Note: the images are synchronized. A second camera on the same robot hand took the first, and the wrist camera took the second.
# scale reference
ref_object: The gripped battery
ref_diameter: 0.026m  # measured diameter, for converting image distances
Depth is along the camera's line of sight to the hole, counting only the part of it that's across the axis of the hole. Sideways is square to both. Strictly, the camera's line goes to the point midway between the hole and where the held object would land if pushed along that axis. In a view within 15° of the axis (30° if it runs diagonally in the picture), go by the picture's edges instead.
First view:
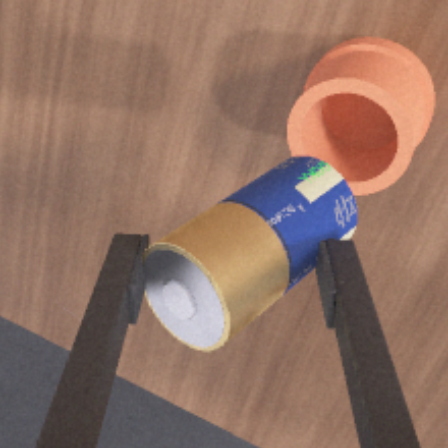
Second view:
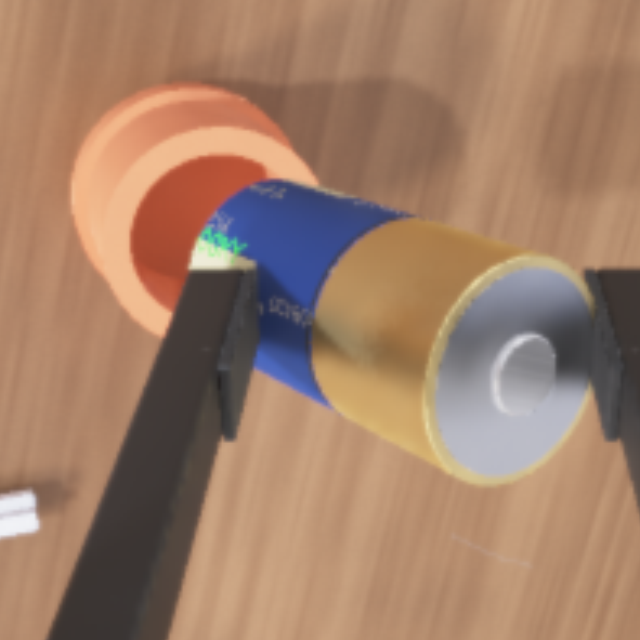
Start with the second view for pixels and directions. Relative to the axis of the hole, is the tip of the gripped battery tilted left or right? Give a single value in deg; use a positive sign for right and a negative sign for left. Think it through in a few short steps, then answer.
Tip at [271, 270]
50 mm back along its center line: [519, 373]
If it were straight, that would be at [383, 413]
The difference has a component of 146.8 px right
At about 9.0 px/mm, that's 146.8 / 9.0 = 16.3 mm
Its back end leans asin(16.3 / 50) = 19° that way, so its tip points left
=> -19

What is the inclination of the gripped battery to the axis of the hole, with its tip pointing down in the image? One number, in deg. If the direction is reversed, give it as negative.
1

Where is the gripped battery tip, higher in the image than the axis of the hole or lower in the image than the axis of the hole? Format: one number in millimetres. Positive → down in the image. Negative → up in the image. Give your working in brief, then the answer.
Tip at [271, 270], hole at [219, 240]
Gap along the axis ≈ 31.0 mm
Pushed straight in, it lands at [228, 214]
Its miss has a component of 24.9 px up in the image
Scale that way ≈ 5.98 px/mm
Offset = 24.9 / 5.98 = 4.2 mm
=> -4.2
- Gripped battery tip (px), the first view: [314, 201]
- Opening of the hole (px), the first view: [348, 138]
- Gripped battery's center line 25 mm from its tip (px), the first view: [254, 245]
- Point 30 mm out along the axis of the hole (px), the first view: [322, 187]
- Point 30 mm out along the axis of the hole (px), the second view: [259, 297]
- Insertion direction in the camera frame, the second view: [-0.34, -0.29, 0.90]
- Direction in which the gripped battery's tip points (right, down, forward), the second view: [-0.62, -0.22, 0.75]
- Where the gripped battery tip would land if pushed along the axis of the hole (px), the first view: [341, 150]
